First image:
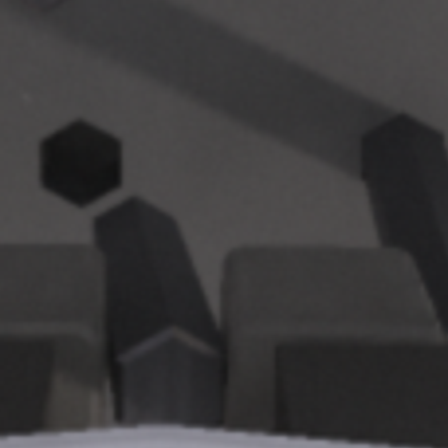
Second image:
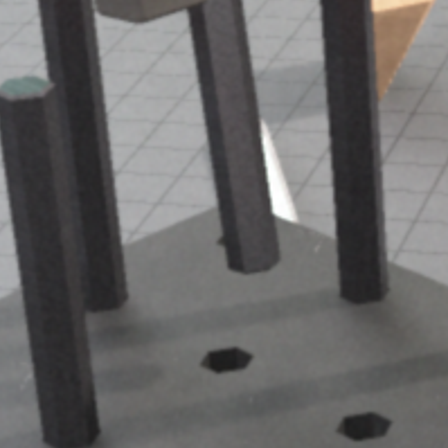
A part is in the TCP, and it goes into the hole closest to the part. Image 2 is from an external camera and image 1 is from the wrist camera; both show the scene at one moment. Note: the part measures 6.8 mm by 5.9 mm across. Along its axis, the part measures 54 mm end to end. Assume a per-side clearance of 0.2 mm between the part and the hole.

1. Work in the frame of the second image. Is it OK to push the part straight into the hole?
No. Swing the part's rear end 3 degrees to the right and 9 degrees toward the viewer, pivoting on its leading end. Move the part 5 mm to the left and 1 mm toward the viewer. Then slide it straight in.
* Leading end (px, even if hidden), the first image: (133, 241)
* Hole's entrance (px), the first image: (80, 163)
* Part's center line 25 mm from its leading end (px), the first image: (148, 298)
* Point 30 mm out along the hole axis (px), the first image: (65, 291)
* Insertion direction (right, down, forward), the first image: [-0.01, -0.23, 0.97]
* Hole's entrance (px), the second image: (226, 360)
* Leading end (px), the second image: (255, 266)
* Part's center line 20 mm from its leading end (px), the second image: (231, 115)
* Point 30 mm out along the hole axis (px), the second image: (206, 147)
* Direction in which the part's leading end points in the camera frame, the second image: [0.10, 0.94, 0.32]
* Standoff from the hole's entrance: 13 mm
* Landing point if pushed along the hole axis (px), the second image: (262, 353)
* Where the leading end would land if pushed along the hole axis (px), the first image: (136, 190)
